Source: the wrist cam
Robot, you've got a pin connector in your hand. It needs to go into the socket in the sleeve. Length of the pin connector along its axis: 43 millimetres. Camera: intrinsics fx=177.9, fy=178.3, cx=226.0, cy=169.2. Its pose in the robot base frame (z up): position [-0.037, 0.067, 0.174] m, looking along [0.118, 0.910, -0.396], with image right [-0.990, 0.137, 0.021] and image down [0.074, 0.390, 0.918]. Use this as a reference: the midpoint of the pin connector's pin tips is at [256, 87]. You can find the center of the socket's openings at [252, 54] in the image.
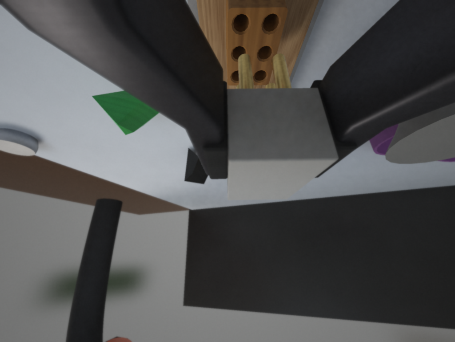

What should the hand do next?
It's lined up and straight, so slide it straight in.

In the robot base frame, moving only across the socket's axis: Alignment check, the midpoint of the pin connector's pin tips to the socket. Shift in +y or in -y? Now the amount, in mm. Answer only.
0 mm

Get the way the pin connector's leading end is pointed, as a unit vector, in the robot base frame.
[-0.01, 0.00, -1.00]

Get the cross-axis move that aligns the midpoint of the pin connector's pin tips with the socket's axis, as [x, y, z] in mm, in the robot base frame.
[0.0, -0.4, 0.0]
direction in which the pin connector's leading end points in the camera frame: [-0.02, -0.92, 0.40]
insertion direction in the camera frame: [-0.02, -0.92, 0.40]

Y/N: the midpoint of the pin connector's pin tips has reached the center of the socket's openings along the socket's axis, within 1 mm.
no
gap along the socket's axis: 21 mm
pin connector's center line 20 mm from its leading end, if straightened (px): [260, 127]
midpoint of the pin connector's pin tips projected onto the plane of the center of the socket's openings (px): [252, 54]
